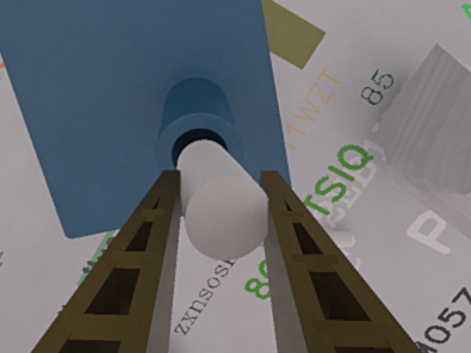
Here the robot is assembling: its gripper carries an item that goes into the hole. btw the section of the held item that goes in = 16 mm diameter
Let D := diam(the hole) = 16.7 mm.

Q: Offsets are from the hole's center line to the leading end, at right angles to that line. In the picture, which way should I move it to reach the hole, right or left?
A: left
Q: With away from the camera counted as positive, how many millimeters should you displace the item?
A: -0.7 mm
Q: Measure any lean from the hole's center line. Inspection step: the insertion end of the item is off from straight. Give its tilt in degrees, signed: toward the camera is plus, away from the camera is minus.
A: -9°
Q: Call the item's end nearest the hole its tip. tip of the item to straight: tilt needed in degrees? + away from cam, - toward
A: -9°
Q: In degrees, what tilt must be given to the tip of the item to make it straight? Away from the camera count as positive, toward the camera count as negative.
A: -9°
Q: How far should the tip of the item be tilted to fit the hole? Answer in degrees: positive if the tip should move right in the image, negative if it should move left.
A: +7°
